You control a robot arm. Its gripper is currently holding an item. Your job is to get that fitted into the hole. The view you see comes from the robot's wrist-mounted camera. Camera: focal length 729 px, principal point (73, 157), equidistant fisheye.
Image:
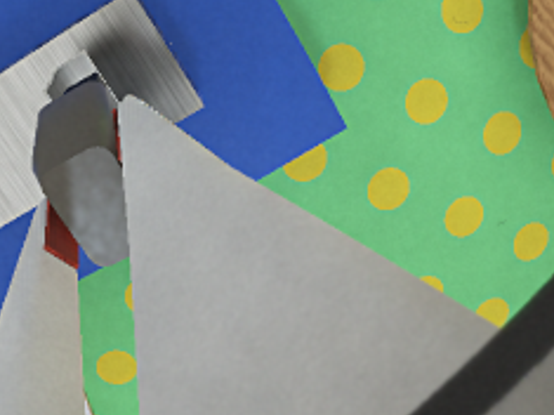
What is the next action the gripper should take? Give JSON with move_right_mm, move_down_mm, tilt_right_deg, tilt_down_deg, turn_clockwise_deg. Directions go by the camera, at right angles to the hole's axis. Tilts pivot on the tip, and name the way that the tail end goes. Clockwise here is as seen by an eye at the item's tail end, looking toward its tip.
{"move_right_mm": -5.0, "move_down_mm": 1.7, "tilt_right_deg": -6, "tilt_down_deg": -6, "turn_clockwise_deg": -3}

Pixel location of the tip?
(94, 121)

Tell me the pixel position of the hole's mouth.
(83, 100)

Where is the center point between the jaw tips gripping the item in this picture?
(94, 160)

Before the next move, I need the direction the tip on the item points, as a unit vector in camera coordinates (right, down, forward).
[0.00, -0.41, 0.91]

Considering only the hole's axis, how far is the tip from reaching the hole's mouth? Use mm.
Can't tell exactly when looking along the axis: roughly 22 to 43 mm. A look from the side would help.

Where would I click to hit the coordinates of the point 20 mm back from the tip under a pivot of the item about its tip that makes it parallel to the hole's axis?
(87, 148)

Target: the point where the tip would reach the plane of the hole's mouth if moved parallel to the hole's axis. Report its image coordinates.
(102, 94)
